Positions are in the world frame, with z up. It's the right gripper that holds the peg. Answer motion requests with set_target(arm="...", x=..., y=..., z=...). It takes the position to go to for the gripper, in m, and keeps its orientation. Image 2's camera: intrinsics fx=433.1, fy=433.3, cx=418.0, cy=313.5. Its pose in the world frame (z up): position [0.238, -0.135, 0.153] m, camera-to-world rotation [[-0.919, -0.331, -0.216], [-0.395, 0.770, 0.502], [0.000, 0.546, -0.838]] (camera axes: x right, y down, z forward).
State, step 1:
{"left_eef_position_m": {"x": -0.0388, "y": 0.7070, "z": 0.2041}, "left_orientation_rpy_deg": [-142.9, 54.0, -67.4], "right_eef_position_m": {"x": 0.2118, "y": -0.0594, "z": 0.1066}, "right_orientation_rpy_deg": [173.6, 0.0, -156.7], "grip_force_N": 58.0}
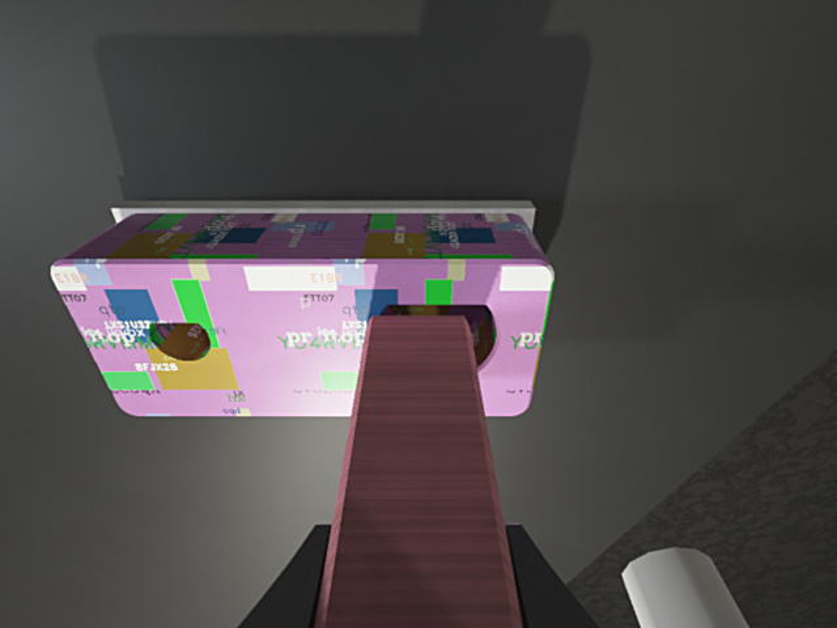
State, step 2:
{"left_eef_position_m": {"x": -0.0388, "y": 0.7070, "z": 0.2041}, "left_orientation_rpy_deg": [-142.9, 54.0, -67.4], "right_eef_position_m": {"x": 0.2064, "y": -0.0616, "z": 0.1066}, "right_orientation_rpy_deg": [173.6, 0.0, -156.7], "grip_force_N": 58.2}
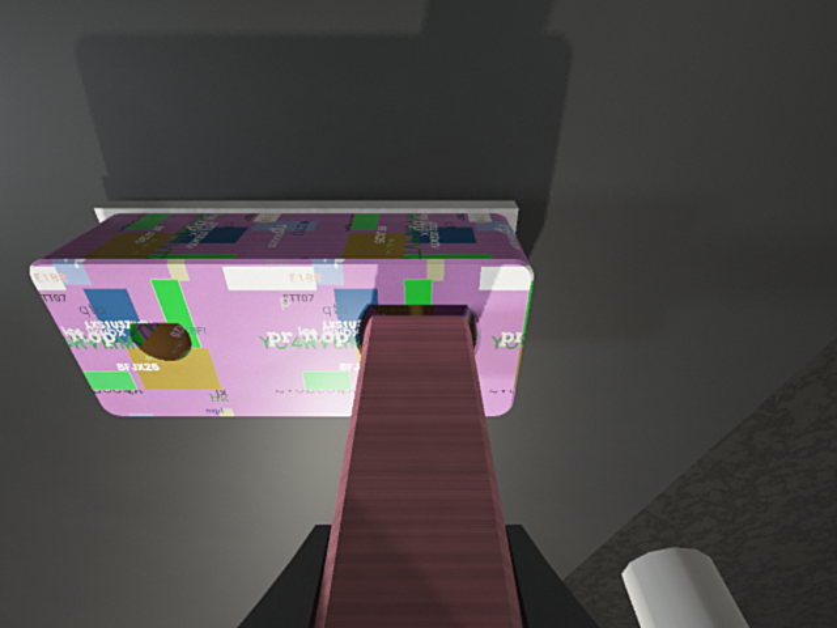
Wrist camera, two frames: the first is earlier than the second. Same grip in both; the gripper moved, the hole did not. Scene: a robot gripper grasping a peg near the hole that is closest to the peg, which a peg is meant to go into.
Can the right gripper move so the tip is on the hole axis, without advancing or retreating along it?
set_target(arm="right", x=0.2063, y=-0.0617, z=0.1066)
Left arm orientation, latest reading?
[-142.9, 54.0, -67.4]
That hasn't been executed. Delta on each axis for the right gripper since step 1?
{"x": -0.0054, "y": -0.0022, "z": 0.0000}
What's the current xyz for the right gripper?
{"x": 0.2064, "y": -0.0616, "z": 0.1066}
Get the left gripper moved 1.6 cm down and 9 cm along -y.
set_target(arm="left", x=-0.0388, y=0.6170, z=0.1881)
